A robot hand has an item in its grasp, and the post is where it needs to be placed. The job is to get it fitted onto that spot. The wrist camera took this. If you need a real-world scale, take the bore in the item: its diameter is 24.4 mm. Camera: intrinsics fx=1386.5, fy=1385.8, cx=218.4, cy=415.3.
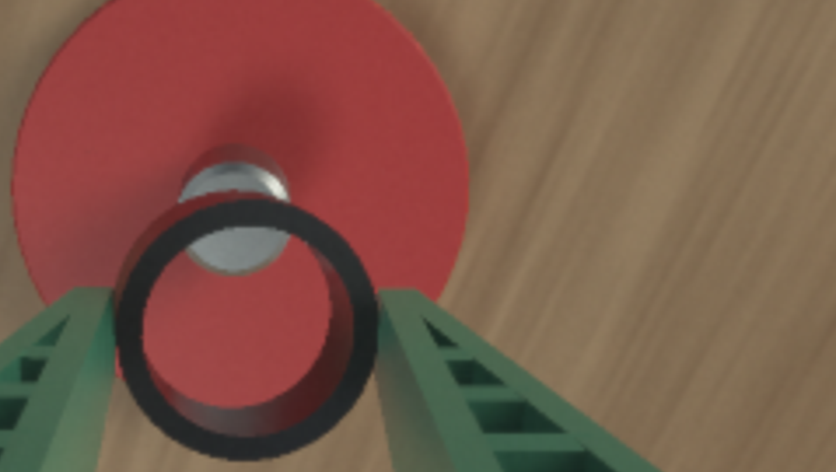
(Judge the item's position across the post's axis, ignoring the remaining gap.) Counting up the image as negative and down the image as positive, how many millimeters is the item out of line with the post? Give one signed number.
-10.4 mm
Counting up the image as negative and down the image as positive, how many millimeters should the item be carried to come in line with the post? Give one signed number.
+10.4 mm
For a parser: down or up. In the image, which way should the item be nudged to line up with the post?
down
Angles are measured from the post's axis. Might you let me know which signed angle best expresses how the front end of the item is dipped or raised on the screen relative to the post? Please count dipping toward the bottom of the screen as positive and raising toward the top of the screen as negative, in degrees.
+9°
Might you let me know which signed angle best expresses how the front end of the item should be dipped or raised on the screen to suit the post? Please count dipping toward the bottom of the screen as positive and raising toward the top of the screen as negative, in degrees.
-9°
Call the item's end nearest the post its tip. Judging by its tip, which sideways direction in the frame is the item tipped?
Left
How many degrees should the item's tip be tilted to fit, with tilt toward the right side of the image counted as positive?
7°
